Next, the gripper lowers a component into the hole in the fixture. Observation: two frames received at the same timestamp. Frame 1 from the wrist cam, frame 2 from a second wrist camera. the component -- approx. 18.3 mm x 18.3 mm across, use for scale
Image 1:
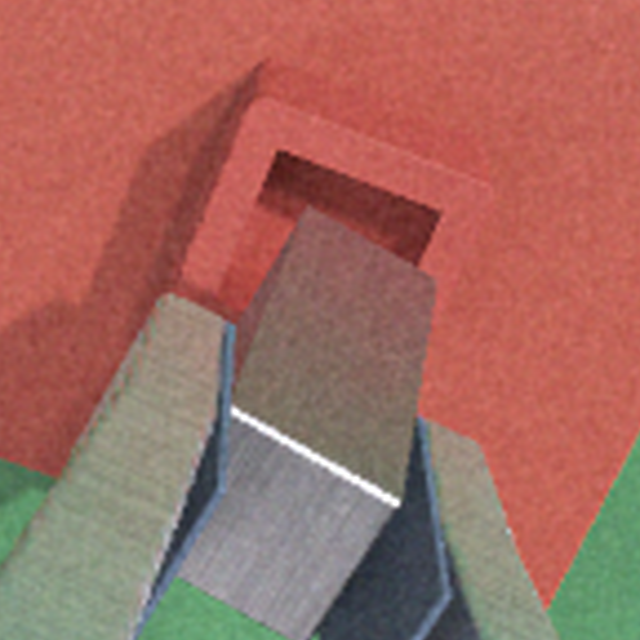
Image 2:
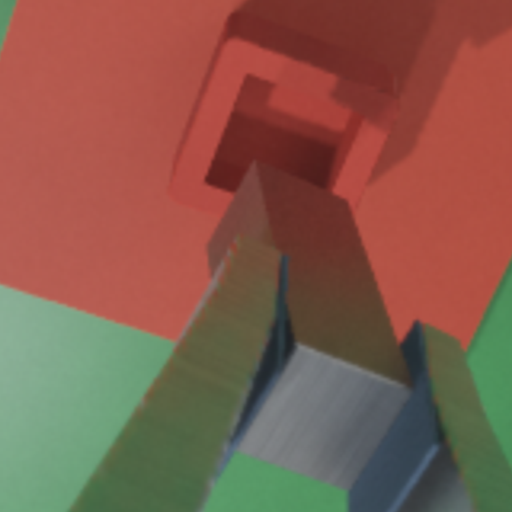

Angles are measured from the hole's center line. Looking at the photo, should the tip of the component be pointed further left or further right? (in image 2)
It should be pointed further right.

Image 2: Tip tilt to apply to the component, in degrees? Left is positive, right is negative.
-6°

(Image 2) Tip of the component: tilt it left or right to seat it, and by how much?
Right by 6°

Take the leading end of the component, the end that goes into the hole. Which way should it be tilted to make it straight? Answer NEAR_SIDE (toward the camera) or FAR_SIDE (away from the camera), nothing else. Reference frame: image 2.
FAR_SIDE

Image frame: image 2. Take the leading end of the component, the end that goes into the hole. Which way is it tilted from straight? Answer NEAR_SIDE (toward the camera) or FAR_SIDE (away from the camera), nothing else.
NEAR_SIDE

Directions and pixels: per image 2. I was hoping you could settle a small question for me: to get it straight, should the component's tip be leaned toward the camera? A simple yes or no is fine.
No

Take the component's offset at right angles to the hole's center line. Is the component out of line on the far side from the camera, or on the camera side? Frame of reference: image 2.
On the far side from the camera, 4 mm.

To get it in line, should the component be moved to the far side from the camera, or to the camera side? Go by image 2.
To the camera side, 4 mm.

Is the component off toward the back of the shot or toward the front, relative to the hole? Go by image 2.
Toward the back

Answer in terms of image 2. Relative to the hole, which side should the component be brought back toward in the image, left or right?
Right

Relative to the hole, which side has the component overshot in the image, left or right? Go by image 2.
Left

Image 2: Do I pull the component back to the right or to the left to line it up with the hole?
right

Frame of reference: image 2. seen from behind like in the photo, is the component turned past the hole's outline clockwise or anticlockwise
clockwise

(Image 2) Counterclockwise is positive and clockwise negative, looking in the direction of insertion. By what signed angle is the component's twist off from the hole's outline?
-7°

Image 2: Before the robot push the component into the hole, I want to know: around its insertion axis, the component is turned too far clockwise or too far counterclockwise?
Too far clockwise
